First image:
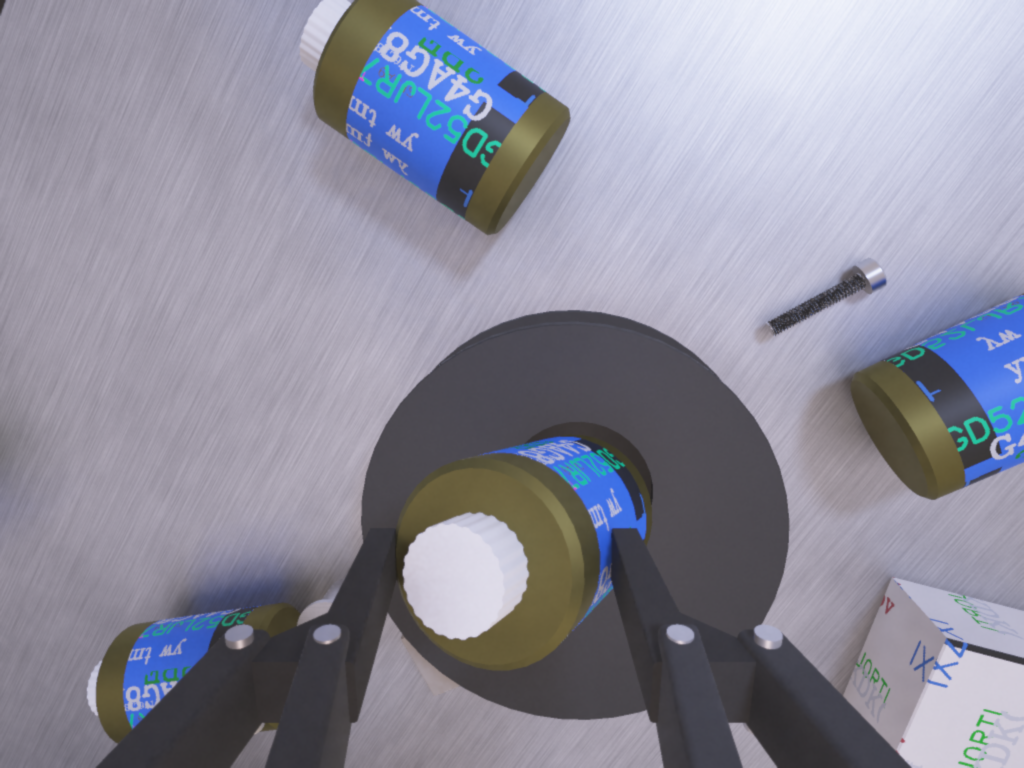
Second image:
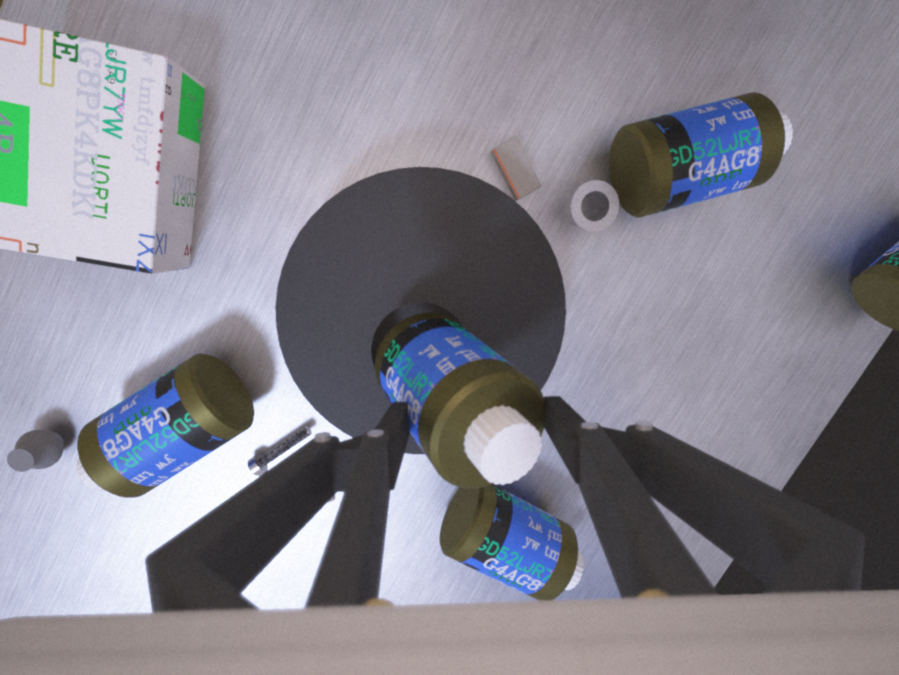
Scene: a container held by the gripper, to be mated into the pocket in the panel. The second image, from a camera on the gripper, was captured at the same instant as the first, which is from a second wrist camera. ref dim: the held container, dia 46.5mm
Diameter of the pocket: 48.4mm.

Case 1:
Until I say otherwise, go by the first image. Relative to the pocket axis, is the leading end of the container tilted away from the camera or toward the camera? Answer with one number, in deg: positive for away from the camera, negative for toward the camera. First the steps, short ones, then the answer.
Leading end at [578, 509]
50 mm back along its center line: [513, 546]
If it were straight, that would be at [578, 593]
The difference has a component of 37.5 px toward the camera
At about 3.83 px/mm, that's 37.5 / 3.83 = 9.8 mm
Its back end leans asin(9.8 / 50) = 11° that way, so its leading end points away from the camera
Answer: 11

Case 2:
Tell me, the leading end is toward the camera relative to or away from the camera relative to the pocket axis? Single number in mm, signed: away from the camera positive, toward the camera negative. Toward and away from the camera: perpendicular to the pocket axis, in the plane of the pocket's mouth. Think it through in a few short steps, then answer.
The first image: leading end at [578, 509], pocket at [578, 492]
The second image: leading end at [421, 358], pocket at [420, 350]
Let g be the gap along the axis, d the offset away from the first image's camera, and s the offset to the right in the first image
s ≈ 0.0 mm
In the first image it looks 5.1 mm out along the axis: 0.37 g + 0.93 d = 5.1
In the second image it looks 3.7 mm out along the axis: 0.23 g - 0.97 d - 0.09 s = 3.7
Solving: g = 14.6 mm, d = -0.3 mm
Answer: -0.3

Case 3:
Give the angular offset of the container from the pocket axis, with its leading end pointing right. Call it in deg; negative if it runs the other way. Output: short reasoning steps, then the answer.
Leading end at [578, 509]
50 mm back along its center line: [513, 546]
If it were straight, that would be at [578, 593]
The difference has a component of 65.4 px left
At about 4.19 px/mm, that's 65.4 / 4.19 = 15.6 mm
Its back end leans asin(15.6 / 50) = 18° that way, so its leading end points right
Answer: 18
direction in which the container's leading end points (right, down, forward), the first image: [0.41, -0.01, 0.91]
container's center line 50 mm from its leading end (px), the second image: [470, 410]
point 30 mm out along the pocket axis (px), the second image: [423, 366]
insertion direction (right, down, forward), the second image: [-0.10, -0.20, 0.97]
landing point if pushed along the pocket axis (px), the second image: [420, 351]
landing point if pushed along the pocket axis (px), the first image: [578, 491]

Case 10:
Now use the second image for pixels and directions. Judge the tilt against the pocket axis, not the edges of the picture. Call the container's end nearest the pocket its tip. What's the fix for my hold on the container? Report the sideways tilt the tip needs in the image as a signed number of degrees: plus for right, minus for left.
19°

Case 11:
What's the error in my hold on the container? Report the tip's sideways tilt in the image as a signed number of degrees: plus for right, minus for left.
-19°
